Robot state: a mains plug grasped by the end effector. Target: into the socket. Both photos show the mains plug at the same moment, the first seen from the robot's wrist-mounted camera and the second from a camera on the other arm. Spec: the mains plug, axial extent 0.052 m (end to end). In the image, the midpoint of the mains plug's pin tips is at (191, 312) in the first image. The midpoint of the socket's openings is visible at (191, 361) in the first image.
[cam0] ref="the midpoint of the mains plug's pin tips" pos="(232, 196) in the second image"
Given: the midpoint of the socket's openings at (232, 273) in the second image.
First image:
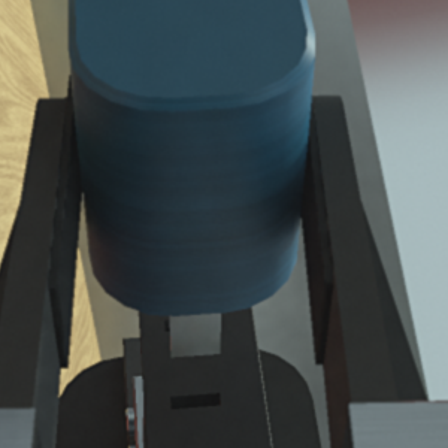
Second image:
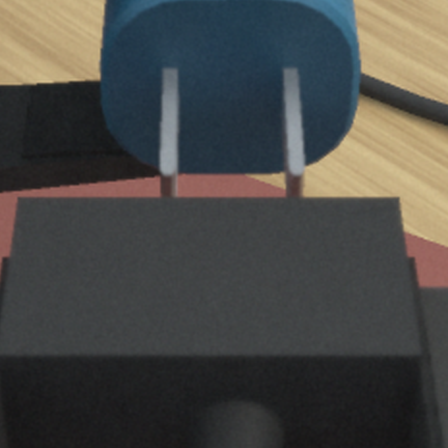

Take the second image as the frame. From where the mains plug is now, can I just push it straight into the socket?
Yes. It's lined up and straight, so guide it straight in.
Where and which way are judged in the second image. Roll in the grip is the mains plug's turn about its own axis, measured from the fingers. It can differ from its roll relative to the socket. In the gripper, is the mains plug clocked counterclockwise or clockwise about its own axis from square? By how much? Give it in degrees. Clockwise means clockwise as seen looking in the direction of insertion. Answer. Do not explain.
Counterclockwise, 4.2°
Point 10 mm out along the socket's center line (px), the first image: (191, 318)
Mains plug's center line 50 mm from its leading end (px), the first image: (189, 22)
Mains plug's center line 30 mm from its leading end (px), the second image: (228, 25)
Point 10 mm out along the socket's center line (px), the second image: (231, 204)
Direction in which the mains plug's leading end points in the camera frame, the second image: [0.00, 0.69, -0.73]
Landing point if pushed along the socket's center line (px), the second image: (233, 273)
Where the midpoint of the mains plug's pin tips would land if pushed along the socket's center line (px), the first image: (191, 361)
